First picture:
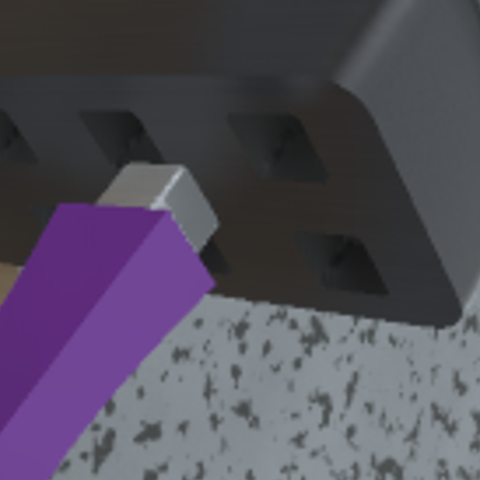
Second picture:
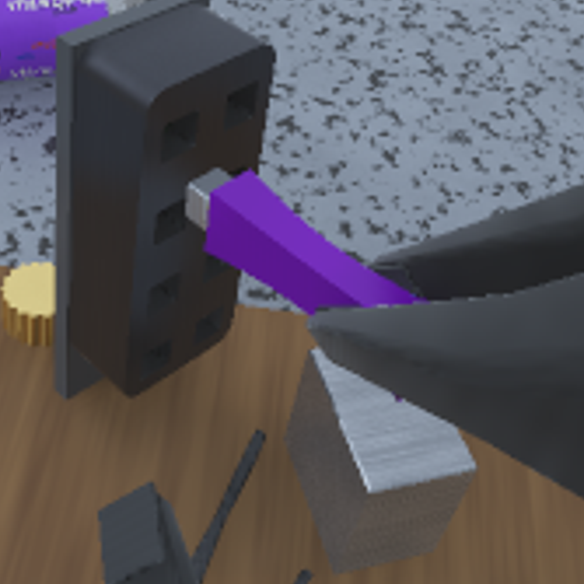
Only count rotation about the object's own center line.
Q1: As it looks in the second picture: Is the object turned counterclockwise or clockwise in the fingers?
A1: clockwise
